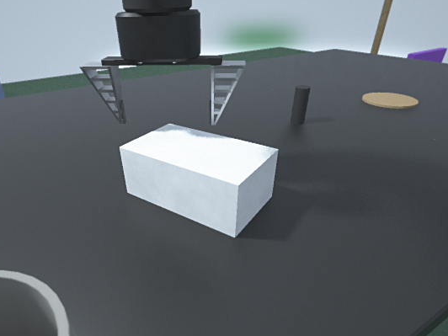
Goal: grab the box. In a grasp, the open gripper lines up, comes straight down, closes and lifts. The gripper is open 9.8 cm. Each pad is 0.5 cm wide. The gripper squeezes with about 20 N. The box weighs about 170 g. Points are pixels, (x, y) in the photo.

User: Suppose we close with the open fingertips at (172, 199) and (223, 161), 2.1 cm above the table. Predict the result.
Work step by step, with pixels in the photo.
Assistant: Way in: clear.
The fingers overlap it by 3.6 cm from their tips.
Width at the pads: 8.2 cm
Once gripped, the pads press on it head-on.
Weight: about 170 g
Center of mass: (197, 172), 0.4 cm horizontally from the middle of where it's gripped
The pads can hold that.
Answer: It's held firmly, and lifts cleanly.
